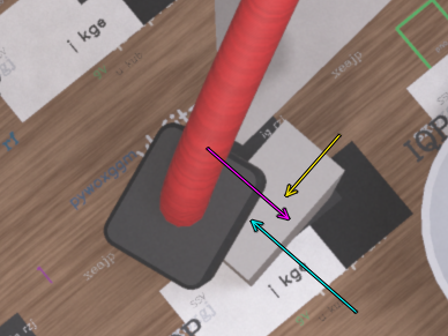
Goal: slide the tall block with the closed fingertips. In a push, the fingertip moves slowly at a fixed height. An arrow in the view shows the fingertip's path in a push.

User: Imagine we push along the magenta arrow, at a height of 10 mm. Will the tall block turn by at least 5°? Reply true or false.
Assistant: true
